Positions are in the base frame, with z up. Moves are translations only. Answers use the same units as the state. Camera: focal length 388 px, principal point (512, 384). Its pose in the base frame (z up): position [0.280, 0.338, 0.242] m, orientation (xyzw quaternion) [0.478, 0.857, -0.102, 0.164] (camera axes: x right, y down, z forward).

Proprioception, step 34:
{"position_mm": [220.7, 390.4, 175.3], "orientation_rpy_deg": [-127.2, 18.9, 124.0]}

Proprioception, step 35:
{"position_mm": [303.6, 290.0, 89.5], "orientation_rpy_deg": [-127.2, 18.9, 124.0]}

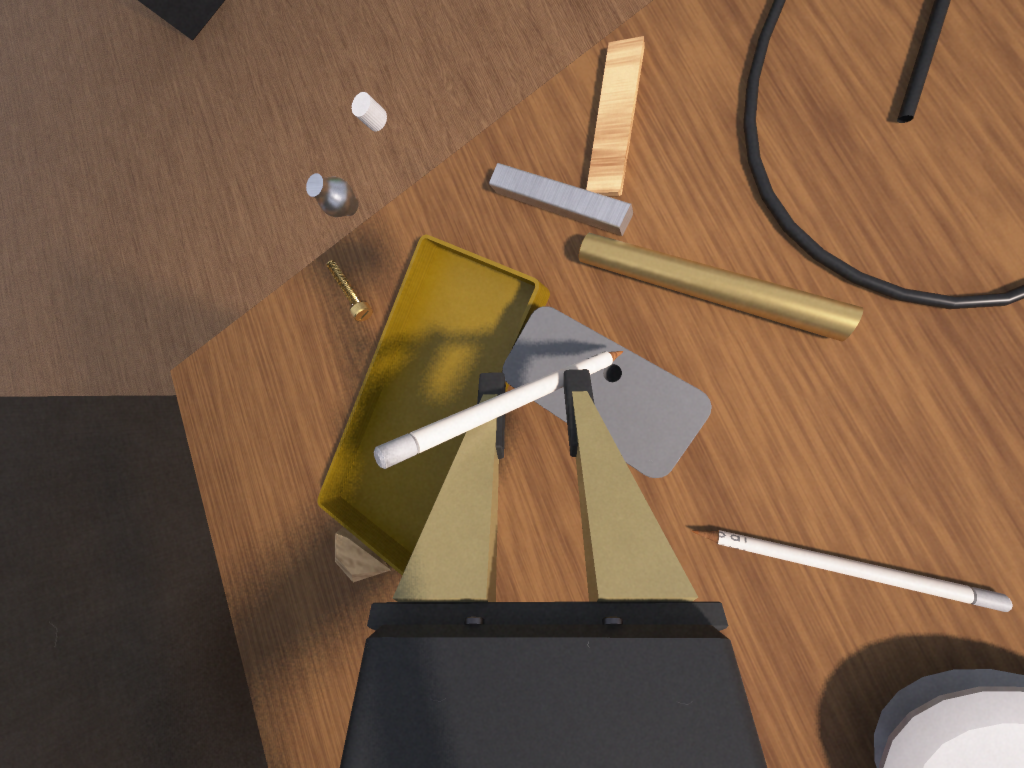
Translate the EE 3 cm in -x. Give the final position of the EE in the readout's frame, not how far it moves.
[273.6, 290.0, 89.5]
